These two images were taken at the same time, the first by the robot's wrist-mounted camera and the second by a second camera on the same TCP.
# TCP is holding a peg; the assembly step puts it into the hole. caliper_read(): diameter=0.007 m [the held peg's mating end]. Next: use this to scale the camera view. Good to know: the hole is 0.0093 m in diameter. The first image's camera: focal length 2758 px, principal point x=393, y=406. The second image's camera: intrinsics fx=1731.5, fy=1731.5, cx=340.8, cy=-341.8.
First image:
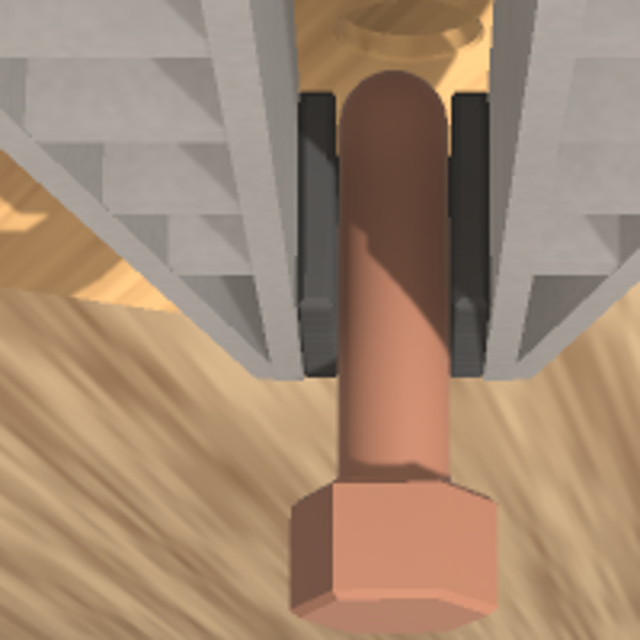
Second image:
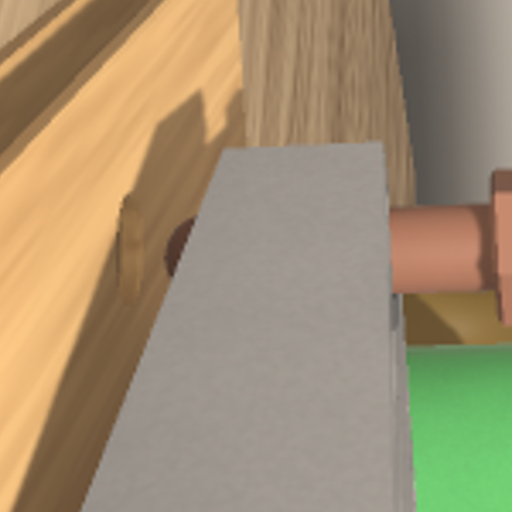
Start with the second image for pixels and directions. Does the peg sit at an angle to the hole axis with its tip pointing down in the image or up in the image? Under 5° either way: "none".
none

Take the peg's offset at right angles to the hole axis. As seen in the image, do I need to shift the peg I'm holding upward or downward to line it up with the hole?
upward

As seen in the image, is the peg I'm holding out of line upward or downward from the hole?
downward

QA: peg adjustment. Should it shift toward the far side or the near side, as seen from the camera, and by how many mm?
Near side, 0.7 mm

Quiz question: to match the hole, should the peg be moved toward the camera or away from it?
Toward it
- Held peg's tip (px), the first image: x=393, y=75
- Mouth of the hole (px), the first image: x=409, y=32
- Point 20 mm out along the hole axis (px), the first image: x=409, y=324
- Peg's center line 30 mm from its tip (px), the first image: x=393, y=526
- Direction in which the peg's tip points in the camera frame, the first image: [0.00, -0.96, 0.28]
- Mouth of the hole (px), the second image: x=129, y=250
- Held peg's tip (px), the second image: x=166, y=258
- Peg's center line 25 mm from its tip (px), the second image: x=456, y=247
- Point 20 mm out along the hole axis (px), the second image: x=360, y=242
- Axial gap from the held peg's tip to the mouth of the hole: 3.1 mm
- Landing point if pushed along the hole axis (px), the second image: x=131, y=259
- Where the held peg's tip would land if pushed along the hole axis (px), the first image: x=393, y=31

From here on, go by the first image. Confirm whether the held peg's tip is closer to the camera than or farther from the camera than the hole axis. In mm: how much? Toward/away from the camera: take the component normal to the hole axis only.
0.0 mm
